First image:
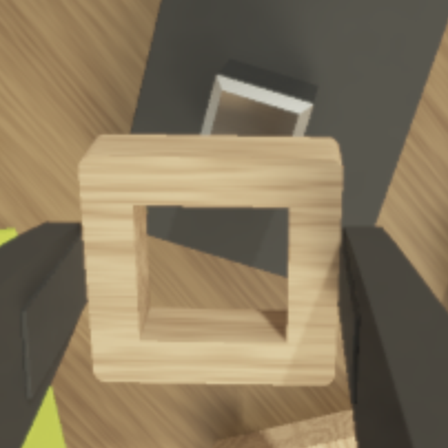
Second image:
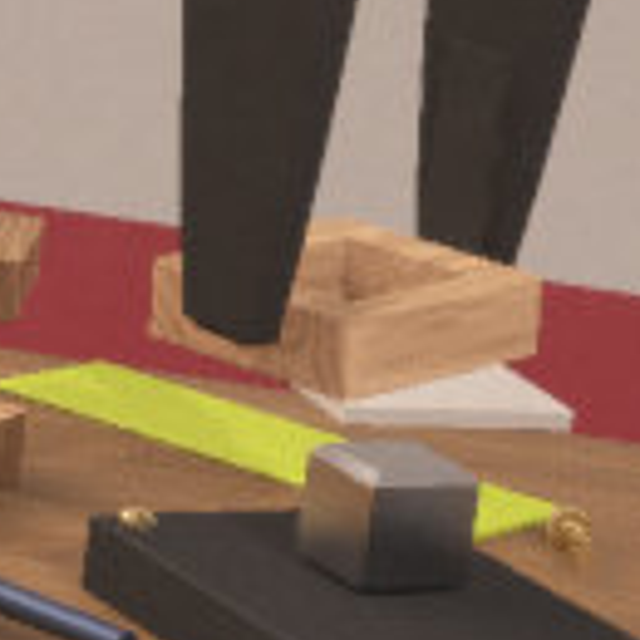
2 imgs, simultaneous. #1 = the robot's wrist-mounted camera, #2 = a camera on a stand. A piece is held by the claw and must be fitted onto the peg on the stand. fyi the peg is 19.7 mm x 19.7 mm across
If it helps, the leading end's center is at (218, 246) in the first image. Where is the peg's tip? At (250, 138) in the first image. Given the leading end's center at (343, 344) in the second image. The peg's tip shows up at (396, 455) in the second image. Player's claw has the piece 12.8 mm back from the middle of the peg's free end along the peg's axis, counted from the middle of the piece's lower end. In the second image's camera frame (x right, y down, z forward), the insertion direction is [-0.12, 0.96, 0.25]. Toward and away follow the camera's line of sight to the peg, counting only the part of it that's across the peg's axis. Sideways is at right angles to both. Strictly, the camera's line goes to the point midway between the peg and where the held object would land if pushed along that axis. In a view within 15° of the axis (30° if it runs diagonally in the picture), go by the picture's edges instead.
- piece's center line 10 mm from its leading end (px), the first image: (213, 270)
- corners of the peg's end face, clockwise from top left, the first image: (222, 89), (299, 113), (277, 185), (202, 162)
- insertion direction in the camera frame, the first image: [0.10, -0.33, 0.94]
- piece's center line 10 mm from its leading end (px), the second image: (346, 283)
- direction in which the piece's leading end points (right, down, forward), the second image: [-0.04, 0.95, 0.30]
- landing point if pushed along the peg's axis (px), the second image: (332, 422)
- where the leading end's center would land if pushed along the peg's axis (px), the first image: (229, 221)
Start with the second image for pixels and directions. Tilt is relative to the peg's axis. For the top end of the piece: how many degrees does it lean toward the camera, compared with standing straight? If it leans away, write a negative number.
+3.4°
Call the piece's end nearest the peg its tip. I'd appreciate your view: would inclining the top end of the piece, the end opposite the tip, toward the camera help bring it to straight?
No
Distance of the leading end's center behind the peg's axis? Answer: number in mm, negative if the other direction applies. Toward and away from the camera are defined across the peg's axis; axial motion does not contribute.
15.0
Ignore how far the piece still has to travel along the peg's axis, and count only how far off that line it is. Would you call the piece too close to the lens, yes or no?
No
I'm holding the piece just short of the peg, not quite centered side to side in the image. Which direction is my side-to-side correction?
Rightward.
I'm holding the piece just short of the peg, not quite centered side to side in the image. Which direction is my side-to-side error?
Leftward.
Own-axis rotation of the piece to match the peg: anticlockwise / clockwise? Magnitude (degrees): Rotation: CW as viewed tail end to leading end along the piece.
15.2° clockwise
